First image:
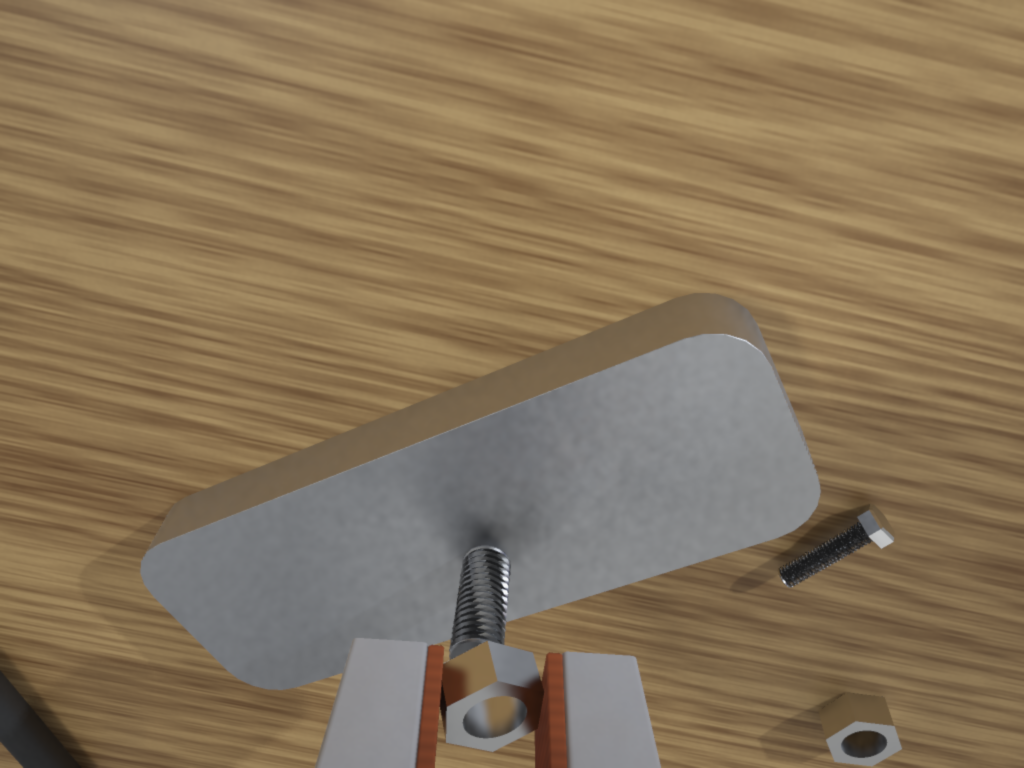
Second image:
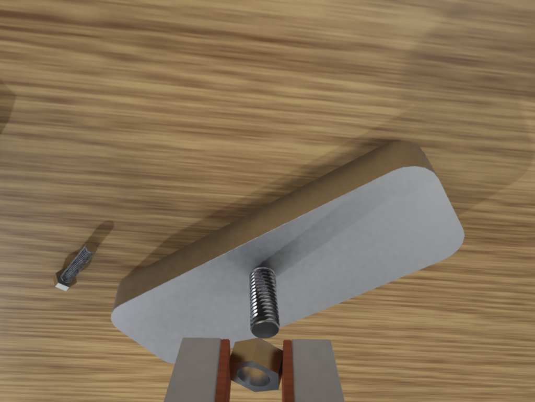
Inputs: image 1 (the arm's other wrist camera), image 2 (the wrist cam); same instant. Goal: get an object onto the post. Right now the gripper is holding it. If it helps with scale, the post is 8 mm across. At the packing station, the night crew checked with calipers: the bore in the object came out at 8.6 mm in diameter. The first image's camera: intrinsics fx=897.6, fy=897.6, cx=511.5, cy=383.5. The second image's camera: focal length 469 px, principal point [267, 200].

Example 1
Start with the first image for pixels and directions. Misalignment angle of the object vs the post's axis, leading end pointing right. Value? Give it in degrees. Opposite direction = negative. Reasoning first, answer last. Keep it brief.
Leading end at [485, 675]
10 mm back along its center line: [499, 738]
If it were straight, that would be at [478, 739]
The difference has a component of 21.4 px right
At about 7.83 px/mm, that's 21.4 / 7.83 = 2.7 mm
Its back end leans asin(2.7 / 10) = 16° that way, so its leading end points left
Answer: -16
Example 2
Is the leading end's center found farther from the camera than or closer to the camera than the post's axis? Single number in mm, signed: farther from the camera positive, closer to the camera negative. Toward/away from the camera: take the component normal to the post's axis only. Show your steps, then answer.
The first image: leading end at [485, 675], post at [475, 659]
The second image: leading end at [259, 353], post at [265, 330]
Let g be the gap along the axis, d the offset away from the first image's camera, and s the offset to the right in the first image
s ≈ 1.6 mm
In the first image it looks 2.0 mm out along the axis: 0.77 g + 0.63 d = 2.0
In the second image it looks 5.7 mm out along the axis: 0.82 g - 0.58 d - 0.02 s = 5.7
Solving: g = 5.0 mm, d = -2.9 mm
Answer: -2.9
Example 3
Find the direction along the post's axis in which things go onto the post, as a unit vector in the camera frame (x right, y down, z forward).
[0.06, -0.55, 0.83]
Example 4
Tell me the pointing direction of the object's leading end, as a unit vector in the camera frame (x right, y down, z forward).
[-0.21, -0.55, 0.81]
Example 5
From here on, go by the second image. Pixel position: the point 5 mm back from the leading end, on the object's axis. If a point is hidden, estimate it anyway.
[255, 370]
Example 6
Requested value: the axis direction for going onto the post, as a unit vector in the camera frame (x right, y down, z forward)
[-0.05, -0.63, 0.77]
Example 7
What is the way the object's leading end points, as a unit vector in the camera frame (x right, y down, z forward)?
[0.23, -0.62, 0.75]
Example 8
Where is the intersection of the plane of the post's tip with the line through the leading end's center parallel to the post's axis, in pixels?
[259, 337]
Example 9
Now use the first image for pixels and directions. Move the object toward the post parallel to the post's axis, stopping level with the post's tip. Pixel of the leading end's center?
[488, 646]
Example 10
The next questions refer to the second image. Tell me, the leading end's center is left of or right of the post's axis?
left
